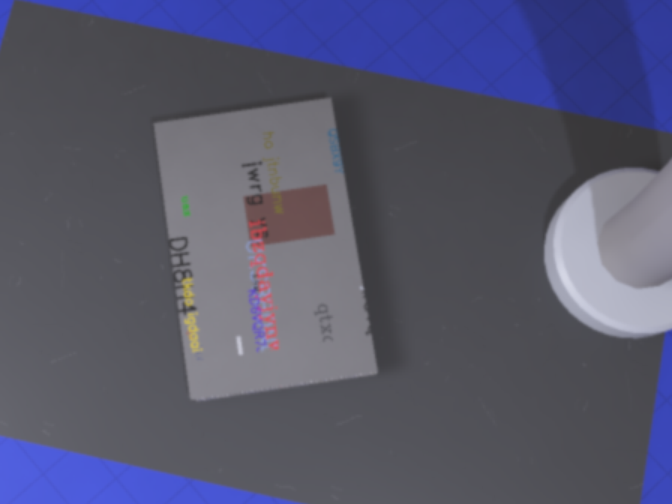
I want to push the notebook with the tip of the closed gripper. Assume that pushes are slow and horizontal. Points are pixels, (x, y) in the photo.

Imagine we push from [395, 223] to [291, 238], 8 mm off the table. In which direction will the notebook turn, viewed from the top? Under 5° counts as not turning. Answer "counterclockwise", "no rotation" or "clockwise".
no rotation

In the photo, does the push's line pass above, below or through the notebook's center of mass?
Through it
